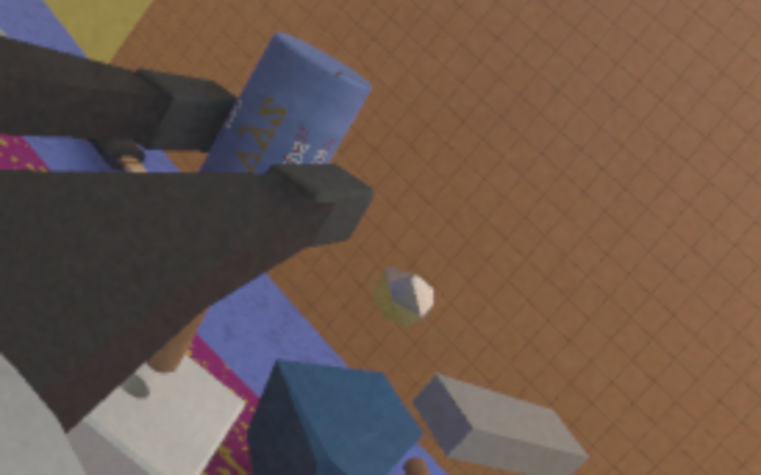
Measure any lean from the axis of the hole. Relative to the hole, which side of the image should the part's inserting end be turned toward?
Left
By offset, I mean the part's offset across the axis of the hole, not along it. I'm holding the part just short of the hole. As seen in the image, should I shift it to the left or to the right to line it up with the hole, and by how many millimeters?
To the left, 1.5 mm
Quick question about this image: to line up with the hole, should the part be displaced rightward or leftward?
It should be displaced leftward.
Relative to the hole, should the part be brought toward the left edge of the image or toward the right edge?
It should be brought toward the left edge.
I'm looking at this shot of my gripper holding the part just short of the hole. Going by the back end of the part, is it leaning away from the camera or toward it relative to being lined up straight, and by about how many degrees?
Away from the camera, 3°
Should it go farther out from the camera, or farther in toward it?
Farther in toward the camera, 2.0 mm.
